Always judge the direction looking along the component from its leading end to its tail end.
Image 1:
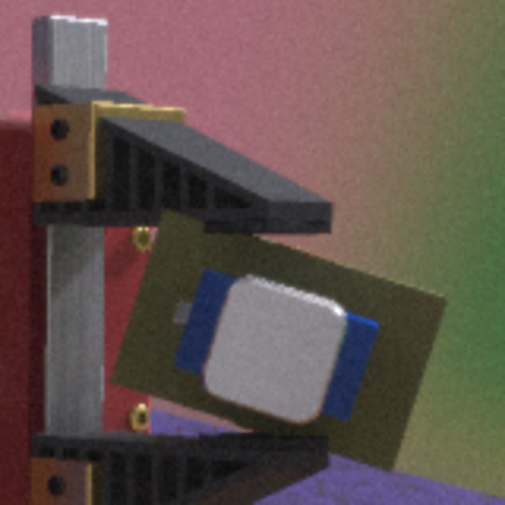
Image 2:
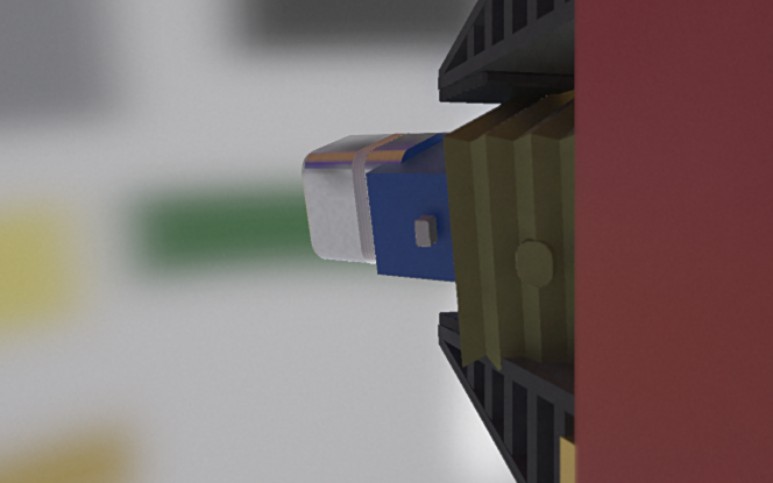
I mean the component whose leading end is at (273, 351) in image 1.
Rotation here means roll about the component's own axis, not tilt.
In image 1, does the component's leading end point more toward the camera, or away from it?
Toward
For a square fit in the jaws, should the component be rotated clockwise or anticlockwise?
Anticlockwise
